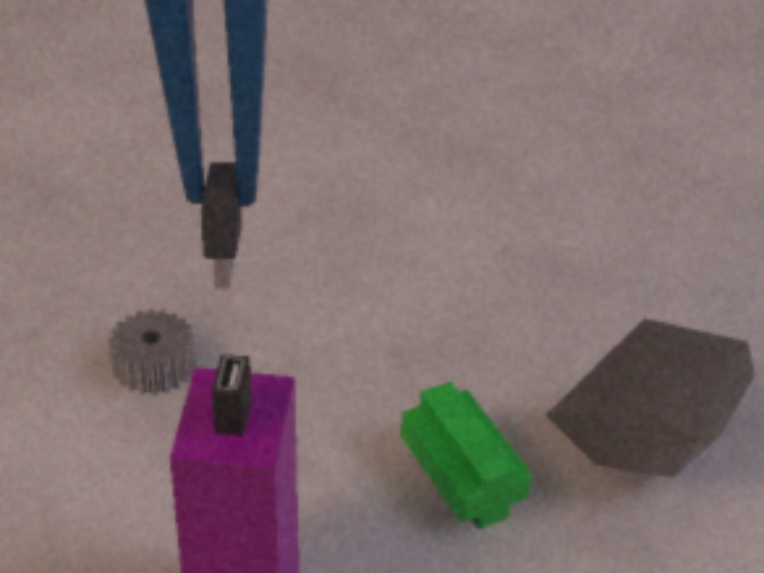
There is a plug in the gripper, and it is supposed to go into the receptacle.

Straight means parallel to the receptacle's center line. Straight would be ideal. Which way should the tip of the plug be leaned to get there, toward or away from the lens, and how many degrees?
Away from the lens, 7°

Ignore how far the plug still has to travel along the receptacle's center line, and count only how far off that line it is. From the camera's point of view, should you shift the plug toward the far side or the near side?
The far side
